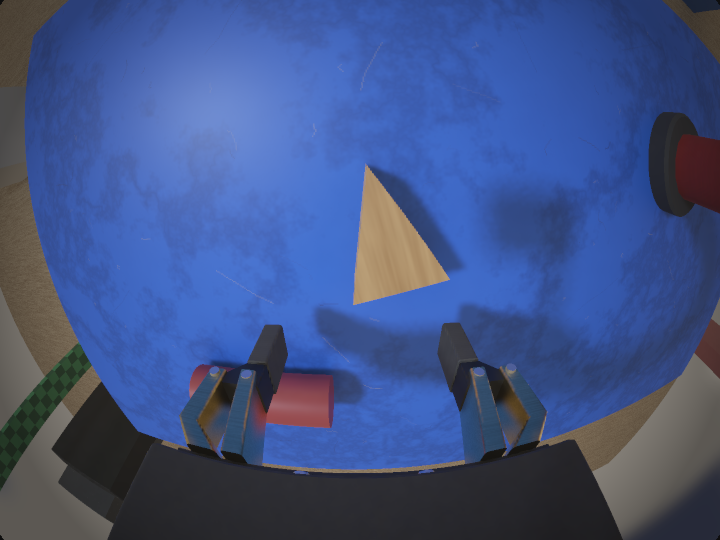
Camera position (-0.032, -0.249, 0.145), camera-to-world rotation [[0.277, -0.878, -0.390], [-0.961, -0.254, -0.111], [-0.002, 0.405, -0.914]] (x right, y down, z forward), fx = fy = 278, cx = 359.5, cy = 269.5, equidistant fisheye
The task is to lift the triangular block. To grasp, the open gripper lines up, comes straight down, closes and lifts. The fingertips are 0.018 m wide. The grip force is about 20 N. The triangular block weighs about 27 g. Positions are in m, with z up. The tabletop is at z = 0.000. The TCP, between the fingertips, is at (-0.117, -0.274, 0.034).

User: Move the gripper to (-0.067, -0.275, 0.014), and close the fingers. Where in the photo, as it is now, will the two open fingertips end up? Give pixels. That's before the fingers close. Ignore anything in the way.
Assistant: (312, 238) and (468, 238)

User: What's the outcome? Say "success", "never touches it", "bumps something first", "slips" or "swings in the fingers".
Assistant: success

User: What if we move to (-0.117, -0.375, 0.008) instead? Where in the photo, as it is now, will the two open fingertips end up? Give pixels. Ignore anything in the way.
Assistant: (448, 349) and (544, 338)
